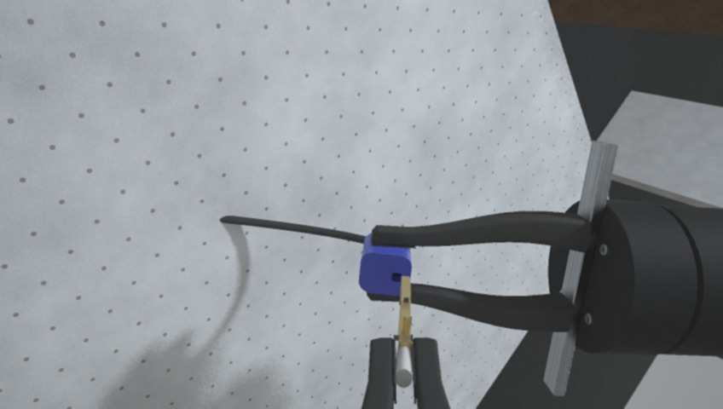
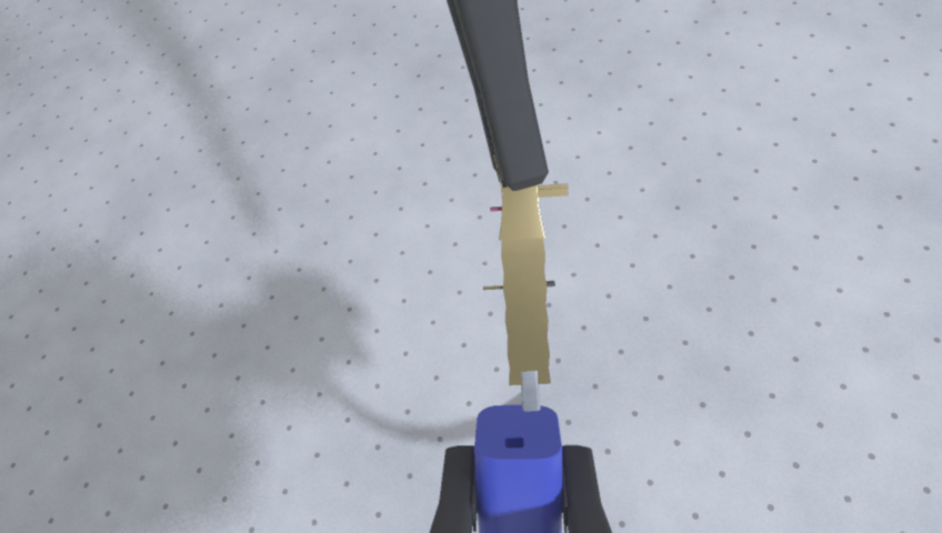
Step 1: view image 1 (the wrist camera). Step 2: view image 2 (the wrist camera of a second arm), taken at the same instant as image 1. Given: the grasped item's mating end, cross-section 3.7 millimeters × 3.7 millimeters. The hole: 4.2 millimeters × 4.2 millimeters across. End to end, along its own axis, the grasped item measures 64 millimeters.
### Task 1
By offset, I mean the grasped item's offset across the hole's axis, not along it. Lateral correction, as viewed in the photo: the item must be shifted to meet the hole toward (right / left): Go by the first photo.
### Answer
Left
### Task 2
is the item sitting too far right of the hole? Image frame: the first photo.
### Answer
yes
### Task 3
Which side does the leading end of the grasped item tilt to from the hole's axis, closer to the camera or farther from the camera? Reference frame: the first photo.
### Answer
Closer
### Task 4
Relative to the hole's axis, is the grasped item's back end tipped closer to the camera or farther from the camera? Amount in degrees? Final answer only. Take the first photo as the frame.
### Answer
2 degrees farther
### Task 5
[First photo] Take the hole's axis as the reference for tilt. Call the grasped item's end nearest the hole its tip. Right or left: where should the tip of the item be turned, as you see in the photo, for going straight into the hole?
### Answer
left
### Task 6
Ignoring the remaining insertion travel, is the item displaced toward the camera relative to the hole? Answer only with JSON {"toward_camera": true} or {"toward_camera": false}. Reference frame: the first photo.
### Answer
{"toward_camera": true}
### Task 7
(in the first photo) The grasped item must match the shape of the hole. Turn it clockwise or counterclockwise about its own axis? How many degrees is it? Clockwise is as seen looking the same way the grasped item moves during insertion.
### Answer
1 degree clockwise
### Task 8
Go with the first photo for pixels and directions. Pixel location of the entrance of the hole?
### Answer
(396, 277)
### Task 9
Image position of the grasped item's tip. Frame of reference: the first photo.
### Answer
(405, 280)
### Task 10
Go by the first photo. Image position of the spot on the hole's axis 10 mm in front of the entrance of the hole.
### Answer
(396, 287)
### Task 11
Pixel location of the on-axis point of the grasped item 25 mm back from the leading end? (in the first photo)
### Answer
(404, 310)
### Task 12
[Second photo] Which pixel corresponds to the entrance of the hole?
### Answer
(514, 442)
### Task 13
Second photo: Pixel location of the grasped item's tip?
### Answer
(531, 406)
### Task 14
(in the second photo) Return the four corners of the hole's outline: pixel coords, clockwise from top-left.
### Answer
(504, 437), (523, 437), (524, 448), (504, 448)
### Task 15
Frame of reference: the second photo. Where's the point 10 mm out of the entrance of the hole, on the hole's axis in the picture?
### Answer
(513, 401)
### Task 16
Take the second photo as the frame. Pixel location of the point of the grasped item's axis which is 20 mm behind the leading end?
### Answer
(526, 317)
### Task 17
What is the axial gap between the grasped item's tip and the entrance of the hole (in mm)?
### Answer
11
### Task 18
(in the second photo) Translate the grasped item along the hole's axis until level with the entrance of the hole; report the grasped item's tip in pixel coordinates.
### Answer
(531, 451)
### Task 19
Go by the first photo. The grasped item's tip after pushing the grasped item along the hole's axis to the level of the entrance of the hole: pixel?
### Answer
(404, 270)
